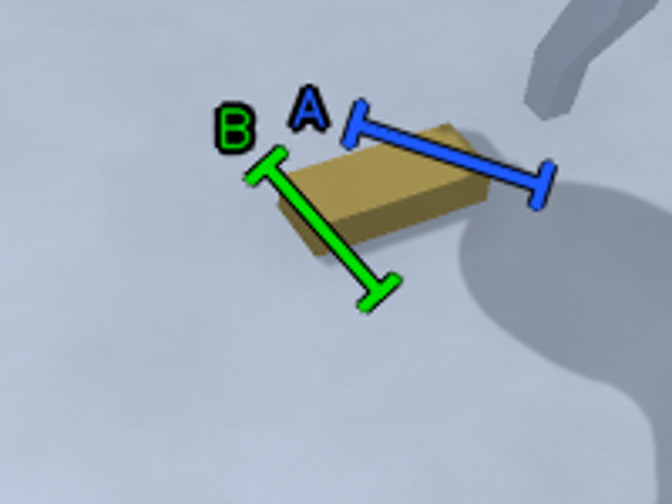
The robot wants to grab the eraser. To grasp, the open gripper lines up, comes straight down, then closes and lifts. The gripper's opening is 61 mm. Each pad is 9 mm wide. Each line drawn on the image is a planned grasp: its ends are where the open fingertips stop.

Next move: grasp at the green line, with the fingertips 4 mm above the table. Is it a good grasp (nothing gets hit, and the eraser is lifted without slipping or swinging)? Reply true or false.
true
